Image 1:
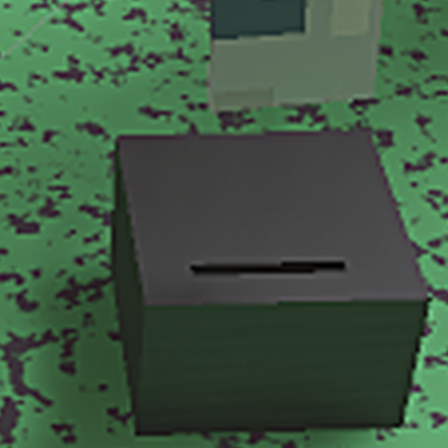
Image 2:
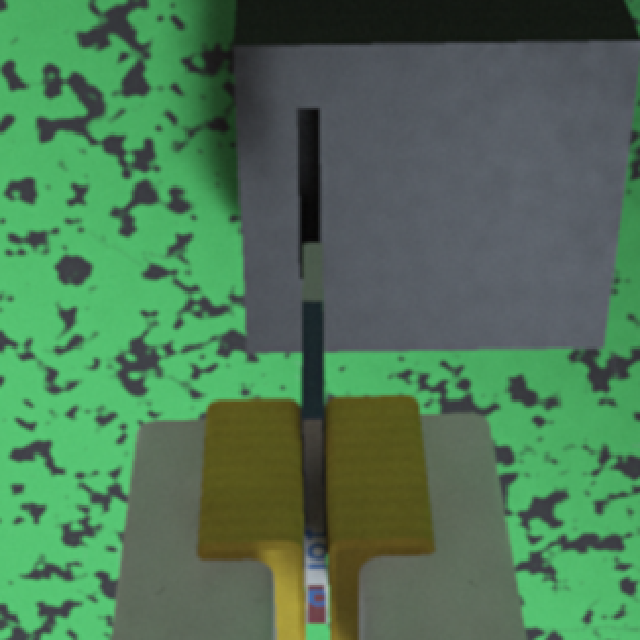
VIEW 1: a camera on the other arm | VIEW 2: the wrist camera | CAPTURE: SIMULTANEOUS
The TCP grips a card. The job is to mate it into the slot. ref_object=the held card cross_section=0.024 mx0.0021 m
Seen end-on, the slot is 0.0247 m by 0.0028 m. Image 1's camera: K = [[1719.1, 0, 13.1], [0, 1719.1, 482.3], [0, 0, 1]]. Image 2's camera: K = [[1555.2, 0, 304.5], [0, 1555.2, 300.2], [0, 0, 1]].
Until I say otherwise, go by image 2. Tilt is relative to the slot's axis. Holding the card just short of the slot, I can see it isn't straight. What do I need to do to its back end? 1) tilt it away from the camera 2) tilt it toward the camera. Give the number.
1
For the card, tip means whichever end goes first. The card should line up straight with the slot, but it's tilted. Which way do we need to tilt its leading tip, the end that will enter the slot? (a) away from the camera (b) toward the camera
b
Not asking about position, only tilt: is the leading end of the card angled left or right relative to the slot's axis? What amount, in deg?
1 degree right
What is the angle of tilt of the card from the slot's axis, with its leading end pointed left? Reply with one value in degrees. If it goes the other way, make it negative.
-1
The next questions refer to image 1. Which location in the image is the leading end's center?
x=290, y=102
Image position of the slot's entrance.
x=268, y=268
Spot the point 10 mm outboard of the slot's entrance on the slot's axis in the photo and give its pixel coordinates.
x=275, y=216
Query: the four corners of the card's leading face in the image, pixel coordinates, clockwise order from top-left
x=208, y=105, x=370, y=91, x=373, y=99, x=210, y=113
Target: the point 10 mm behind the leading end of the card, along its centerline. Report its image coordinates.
x=294, y=42
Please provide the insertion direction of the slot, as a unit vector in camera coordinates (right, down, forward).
[-0.01, 0.72, 0.70]
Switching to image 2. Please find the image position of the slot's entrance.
x=309, y=196
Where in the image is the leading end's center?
x=314, y=338
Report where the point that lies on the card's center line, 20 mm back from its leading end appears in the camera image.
x=314, y=448
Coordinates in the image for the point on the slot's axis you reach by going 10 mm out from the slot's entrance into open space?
x=310, y=239
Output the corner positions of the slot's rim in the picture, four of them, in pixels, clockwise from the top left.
x=296, y=108, x=320, y=107, x=321, y=278, x=299, y=278
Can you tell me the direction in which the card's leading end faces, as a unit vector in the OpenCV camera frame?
[0.00, -0.51, 0.86]
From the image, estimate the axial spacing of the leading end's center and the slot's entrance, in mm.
30.2
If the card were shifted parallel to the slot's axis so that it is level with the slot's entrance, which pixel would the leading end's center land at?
x=310, y=195
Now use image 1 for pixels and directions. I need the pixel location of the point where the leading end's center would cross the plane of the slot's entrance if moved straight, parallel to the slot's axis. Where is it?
x=267, y=267
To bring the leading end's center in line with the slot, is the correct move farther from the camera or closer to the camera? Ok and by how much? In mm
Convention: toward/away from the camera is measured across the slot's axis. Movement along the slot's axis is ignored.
0.2 mm closer
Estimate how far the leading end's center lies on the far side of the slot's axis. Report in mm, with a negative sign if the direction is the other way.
0.2
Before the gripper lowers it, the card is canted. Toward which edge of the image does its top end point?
Left
